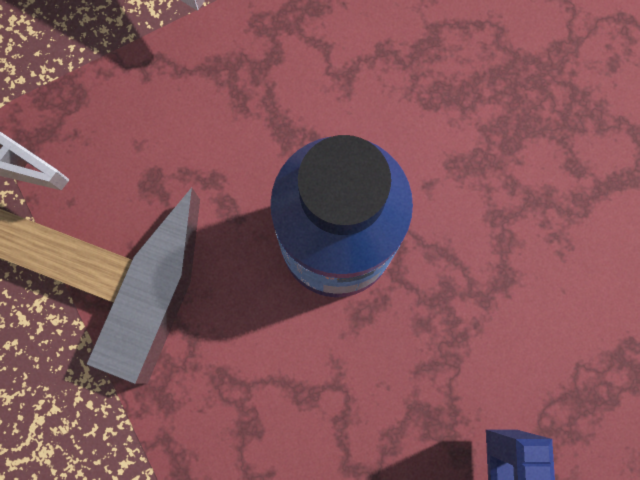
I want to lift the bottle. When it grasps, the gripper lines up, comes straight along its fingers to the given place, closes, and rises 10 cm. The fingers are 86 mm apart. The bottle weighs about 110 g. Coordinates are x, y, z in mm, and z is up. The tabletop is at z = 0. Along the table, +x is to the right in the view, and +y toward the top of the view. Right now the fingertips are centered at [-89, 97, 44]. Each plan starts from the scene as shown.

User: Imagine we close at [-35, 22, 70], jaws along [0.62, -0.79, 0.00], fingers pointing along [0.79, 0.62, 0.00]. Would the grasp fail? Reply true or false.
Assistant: true

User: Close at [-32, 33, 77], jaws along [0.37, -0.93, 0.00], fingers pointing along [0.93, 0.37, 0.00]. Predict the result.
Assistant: The fingers miss it, and close on air.

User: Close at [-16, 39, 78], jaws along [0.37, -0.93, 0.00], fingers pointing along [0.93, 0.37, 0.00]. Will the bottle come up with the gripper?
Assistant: No
